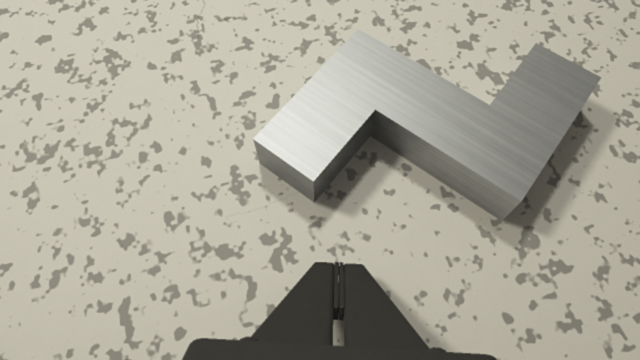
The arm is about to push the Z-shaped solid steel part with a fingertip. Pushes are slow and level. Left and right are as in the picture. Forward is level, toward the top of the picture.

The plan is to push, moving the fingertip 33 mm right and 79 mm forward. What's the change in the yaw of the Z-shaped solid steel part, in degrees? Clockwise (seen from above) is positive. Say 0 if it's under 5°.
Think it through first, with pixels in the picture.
The push goes from [338, 267] to [422, 61].
In the picture, it goes mostly up.
The center of mass is at [427, 121]. Projected to the push's height, it's at [425, 125].
The push's line passes left of the center of mass.
Pushing up, left of the center of mass, turns it clockwise.
Answer: 23
